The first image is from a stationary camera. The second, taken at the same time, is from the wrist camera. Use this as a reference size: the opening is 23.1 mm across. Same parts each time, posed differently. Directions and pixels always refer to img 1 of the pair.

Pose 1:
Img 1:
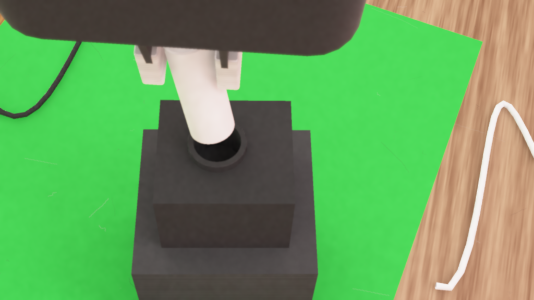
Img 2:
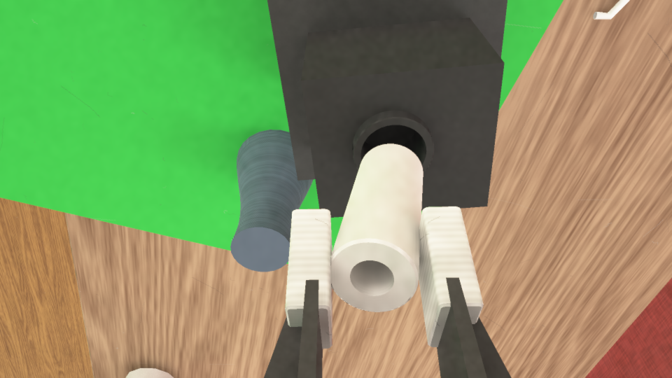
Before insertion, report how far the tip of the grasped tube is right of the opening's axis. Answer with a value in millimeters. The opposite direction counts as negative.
-2.1

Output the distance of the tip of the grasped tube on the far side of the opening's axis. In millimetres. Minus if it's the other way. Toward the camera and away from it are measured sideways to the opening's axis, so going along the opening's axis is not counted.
0.4

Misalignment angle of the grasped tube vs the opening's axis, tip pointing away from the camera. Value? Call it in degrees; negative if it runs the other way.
-10

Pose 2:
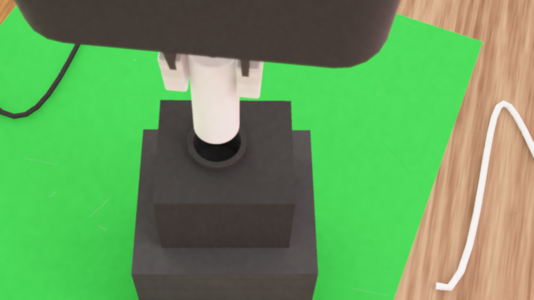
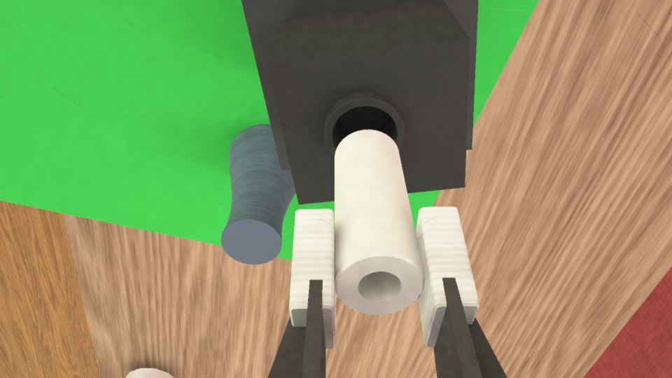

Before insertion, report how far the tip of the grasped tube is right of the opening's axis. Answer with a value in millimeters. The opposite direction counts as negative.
0.0

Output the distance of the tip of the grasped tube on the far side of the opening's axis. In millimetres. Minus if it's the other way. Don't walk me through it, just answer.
0.0

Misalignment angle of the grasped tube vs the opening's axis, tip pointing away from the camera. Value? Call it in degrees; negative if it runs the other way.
0

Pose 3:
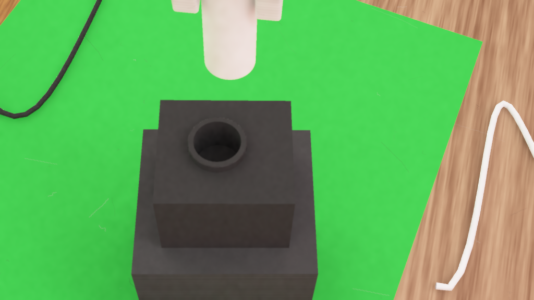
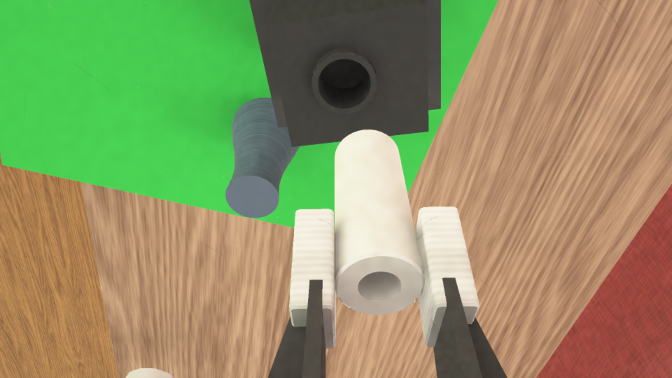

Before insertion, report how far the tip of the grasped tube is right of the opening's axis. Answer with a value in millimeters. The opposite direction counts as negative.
6.6

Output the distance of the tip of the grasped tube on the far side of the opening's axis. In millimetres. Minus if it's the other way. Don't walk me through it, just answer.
0.6

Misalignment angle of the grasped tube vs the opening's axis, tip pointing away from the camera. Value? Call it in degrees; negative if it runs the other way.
0
